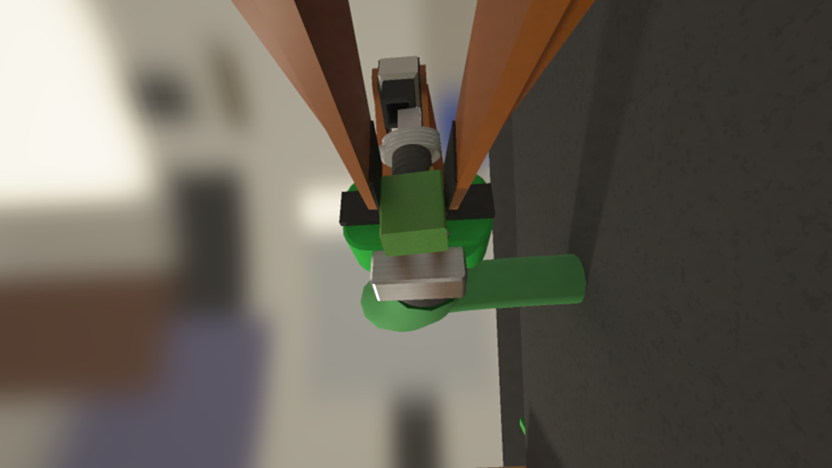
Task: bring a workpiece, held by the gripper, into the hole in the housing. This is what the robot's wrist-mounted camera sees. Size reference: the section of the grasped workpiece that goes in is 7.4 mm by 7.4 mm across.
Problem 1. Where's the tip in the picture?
[410, 117]
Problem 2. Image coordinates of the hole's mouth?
[398, 113]
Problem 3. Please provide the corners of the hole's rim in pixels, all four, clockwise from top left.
[386, 104], [408, 102], [410, 122], [389, 124]
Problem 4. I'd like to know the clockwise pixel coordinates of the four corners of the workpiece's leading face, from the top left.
[397, 109], [419, 106], [421, 125], [401, 128]
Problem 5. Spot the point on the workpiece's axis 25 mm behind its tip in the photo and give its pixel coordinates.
[411, 162]
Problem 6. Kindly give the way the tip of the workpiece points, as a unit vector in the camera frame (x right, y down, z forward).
[-0.03, -0.75, 0.66]
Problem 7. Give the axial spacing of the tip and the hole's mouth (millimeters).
1.3
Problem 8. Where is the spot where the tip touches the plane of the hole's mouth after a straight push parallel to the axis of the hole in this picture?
[410, 115]
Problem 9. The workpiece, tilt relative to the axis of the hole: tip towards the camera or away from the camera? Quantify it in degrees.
0°
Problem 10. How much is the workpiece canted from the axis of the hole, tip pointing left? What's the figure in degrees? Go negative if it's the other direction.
1
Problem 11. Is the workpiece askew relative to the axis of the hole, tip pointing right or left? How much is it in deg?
1° left
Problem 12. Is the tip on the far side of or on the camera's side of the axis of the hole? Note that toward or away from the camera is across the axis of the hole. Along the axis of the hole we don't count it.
Far side
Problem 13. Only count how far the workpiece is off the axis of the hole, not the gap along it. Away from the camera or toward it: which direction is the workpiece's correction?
Toward the camera.
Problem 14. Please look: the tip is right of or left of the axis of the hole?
Right
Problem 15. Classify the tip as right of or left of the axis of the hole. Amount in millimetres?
4.0 mm right
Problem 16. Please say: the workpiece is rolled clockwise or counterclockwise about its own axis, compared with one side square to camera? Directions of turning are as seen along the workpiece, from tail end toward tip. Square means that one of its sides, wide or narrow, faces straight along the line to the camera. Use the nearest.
Counterclockwise
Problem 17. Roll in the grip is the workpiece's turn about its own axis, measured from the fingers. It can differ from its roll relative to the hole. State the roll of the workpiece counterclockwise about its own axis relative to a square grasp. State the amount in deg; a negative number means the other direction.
7
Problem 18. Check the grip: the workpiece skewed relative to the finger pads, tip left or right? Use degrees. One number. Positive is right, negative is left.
-1
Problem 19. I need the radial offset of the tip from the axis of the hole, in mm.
4.0
